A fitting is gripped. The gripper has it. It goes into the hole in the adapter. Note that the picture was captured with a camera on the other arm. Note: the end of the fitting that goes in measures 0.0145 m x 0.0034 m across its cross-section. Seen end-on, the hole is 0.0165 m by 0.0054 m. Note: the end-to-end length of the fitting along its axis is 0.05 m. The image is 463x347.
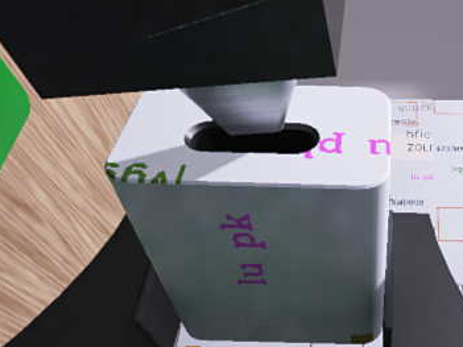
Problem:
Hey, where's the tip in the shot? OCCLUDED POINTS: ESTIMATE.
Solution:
(255, 129)

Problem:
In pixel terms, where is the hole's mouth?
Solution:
(252, 136)

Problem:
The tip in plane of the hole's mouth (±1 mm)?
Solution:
yes

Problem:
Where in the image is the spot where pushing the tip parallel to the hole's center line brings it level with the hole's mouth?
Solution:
(256, 135)

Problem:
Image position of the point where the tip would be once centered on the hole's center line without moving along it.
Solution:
(251, 130)

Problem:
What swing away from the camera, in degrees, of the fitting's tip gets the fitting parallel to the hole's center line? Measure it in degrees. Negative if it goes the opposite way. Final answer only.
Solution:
0

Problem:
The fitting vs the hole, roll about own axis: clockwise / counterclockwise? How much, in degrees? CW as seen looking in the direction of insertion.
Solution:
0°

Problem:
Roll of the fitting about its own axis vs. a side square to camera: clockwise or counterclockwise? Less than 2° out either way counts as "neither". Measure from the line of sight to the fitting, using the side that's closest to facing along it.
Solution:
clockwise
